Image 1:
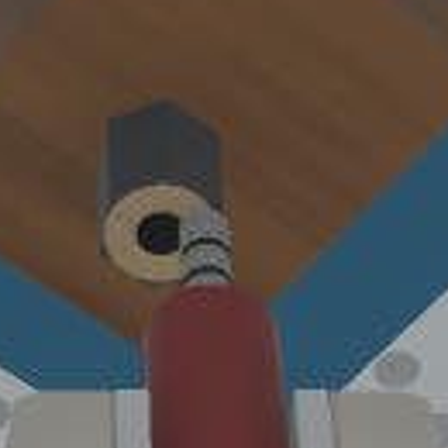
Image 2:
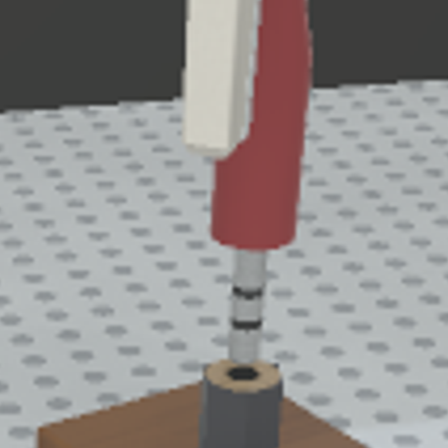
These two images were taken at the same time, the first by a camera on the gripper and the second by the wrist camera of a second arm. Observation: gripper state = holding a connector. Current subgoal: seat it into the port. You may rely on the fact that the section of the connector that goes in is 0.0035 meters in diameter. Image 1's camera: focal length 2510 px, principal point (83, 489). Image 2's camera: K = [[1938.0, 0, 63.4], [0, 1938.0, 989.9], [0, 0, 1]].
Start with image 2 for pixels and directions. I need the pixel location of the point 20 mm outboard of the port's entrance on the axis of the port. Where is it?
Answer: (257, 188)

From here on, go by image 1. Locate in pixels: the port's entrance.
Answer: (161, 233)

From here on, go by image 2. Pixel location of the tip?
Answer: (243, 360)

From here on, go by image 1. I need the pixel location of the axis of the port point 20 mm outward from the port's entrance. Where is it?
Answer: (168, 401)

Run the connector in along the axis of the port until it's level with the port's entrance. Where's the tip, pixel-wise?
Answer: (203, 223)

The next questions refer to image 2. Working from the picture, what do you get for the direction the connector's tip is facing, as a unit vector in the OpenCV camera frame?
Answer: [-0.01, 0.74, 0.67]

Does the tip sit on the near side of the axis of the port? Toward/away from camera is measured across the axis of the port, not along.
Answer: No

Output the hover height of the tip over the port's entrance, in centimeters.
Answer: 0.01

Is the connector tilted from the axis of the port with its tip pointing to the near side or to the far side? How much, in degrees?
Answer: 0°

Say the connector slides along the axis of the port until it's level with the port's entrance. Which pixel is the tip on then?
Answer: (242, 362)

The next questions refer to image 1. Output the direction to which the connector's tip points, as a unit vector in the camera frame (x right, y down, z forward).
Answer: [0.00, -0.63, 0.77]

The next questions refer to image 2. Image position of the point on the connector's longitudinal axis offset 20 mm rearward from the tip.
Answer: (257, 176)

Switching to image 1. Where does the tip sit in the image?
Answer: (203, 224)

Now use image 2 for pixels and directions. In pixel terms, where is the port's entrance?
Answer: (243, 374)
